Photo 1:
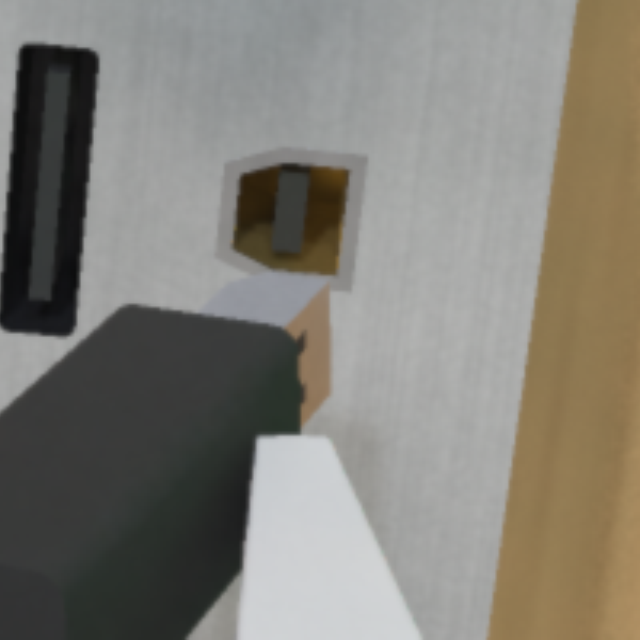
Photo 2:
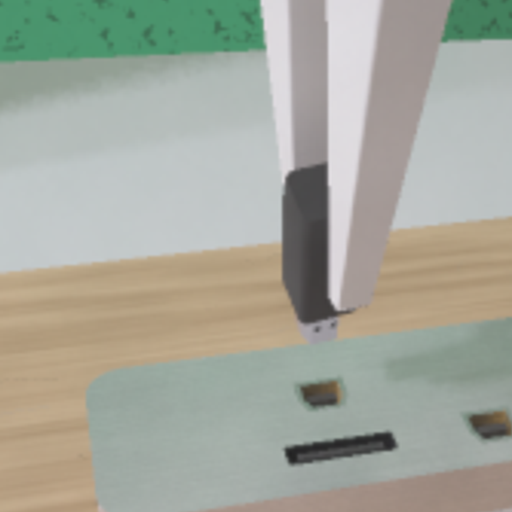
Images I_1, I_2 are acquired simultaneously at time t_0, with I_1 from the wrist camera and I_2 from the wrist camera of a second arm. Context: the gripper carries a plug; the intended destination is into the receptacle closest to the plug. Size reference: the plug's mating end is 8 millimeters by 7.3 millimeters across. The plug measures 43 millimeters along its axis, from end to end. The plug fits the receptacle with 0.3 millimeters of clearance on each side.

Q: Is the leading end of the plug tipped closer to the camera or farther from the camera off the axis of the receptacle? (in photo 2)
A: farther
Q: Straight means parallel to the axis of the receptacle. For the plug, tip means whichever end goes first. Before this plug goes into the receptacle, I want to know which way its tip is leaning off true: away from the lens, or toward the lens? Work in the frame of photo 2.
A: Away from the lens
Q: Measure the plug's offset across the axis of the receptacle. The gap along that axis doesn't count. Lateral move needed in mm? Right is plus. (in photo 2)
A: 0.8 mm
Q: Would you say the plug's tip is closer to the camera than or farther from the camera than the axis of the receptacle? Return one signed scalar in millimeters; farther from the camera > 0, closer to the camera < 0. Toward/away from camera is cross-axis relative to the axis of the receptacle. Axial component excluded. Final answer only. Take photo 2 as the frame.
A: -0.1
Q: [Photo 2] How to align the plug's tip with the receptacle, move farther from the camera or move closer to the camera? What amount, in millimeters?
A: farther, 0.1 mm
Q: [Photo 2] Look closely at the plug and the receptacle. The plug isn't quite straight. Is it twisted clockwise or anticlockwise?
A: anticlockwise
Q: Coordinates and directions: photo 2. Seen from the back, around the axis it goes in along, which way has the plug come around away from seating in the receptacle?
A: Counterclockwise
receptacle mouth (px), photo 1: (289, 217)
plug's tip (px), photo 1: (280, 328)
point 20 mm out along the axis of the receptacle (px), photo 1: (277, 353)
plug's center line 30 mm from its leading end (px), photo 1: (77, 539)
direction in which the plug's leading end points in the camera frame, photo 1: [0.33, -0.17, 0.93]
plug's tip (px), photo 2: (318, 328)
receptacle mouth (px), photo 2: (322, 394)
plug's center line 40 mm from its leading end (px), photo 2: (324, 201)
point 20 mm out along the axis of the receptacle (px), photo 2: (322, 320)
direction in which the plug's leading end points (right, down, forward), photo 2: [-0.08, 0.45, 0.89]
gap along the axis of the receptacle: 18.0 mm
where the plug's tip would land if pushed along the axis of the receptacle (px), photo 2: (318, 395)
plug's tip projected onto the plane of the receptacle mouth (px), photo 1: (291, 207)
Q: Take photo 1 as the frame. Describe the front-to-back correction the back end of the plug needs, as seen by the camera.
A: Leaning away from the camera
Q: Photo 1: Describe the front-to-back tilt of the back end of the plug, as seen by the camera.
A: Leaning toward the camera
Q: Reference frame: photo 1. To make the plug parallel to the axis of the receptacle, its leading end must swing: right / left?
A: left
